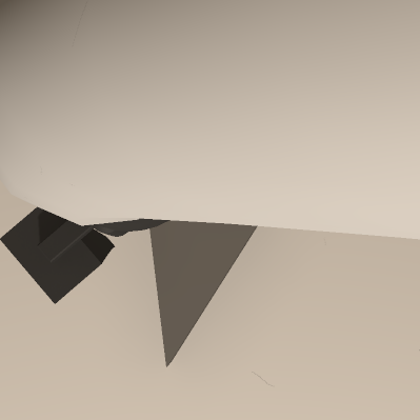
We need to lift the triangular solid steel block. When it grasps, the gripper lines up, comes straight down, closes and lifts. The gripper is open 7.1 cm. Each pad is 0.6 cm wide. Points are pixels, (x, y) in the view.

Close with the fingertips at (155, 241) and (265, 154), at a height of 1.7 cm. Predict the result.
A finger hits the triangular solid steel block on the way in.
